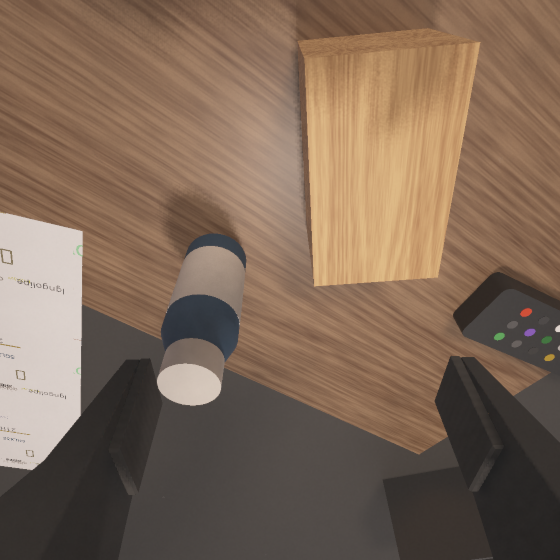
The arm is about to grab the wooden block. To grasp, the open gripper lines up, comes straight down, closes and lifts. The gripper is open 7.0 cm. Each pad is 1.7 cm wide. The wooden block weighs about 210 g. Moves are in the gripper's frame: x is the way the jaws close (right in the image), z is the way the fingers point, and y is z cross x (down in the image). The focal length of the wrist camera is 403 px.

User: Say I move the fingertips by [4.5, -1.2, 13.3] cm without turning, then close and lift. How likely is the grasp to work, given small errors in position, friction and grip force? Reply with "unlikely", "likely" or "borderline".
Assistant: borderline
